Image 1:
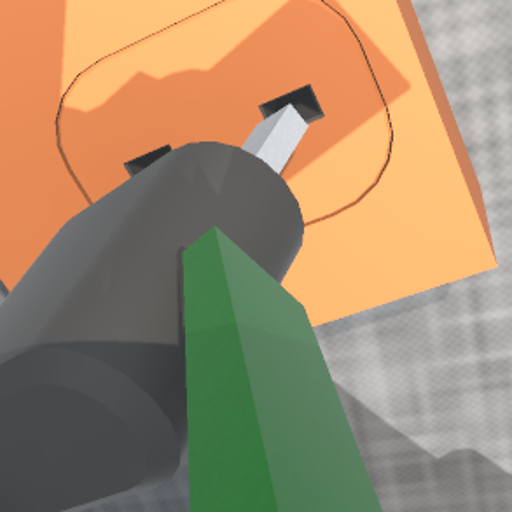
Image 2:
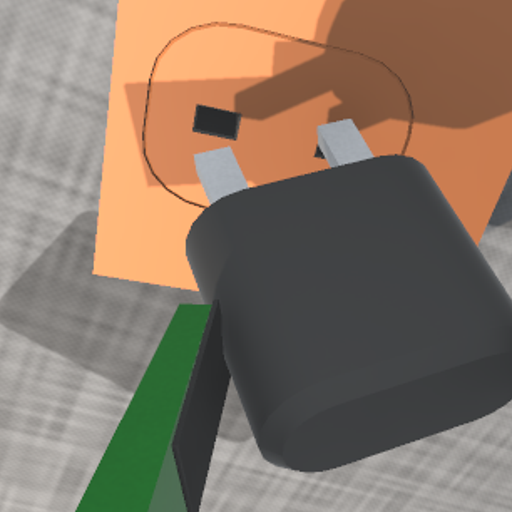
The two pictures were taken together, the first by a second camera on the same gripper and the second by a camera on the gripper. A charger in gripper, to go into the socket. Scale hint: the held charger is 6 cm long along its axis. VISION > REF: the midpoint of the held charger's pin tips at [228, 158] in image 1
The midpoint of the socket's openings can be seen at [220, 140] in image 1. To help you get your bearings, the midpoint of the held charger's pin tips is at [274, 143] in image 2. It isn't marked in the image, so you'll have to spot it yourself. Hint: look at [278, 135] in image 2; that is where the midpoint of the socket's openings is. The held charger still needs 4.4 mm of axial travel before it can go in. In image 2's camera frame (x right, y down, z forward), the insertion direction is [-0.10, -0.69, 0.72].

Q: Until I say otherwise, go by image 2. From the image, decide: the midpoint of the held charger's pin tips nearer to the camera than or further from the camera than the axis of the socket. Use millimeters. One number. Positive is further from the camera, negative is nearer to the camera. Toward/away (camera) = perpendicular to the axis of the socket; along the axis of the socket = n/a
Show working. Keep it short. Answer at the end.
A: Image 2: tip at [274, 143], socket at [278, 135]
Image 1: tip at [228, 158], socket at [220, 140]
Let g be the gap along the axis, d the offset away from image 2's camera, and s the offset to the right in image 2
s ≈ -0.8 mm
In image 2 it looks 1.3 mm out along the axis: 0.5 g + 0.86 d = 1.3
In image 1 it looks 2.3 mm out along the axis: 0.48 g - 0.64 d + 0.6 s = 2.3
Solving: g = 4.4 mm, d = -1.0 mm
Final answer: -1.0

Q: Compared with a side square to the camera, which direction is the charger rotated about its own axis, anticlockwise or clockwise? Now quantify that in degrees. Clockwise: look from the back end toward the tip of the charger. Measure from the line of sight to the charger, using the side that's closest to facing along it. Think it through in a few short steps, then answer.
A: Across its tip, its midline runs from [194, 162] to [349, 125]
Square to the camera, that would run from [201, 179] to [346, 107]
So it's rolled about 17° clockwise
Final answer: 17° clockwise

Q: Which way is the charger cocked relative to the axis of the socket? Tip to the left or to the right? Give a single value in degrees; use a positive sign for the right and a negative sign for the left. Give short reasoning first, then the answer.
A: Tip at [274, 143]
50 mm back along its center line: [382, 356]
If it were straight, that would be at [273, 339]
The difference has a component of 112.2 px to the right
At about 7.23 px/mm, that's 112.2 / 7.23 = 15.5 mm
Its back end leans asin(15.5 / 50) = 18° that way, so its tip points to the left
Final answer: -18

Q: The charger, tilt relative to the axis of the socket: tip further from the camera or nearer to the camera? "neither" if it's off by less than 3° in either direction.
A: Nearer

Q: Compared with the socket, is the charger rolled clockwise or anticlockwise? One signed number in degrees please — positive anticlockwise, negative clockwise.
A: +17

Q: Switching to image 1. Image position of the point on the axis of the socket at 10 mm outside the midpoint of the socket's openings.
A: [216, 176]

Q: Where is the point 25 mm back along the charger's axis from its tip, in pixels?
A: [155, 265]

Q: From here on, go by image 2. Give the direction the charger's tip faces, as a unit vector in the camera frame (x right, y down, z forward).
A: [-0.39, -0.74, 0.55]

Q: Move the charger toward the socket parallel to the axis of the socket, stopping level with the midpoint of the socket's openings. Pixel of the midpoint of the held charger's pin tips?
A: [274, 130]

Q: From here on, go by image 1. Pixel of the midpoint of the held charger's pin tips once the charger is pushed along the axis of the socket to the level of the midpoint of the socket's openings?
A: [229, 143]
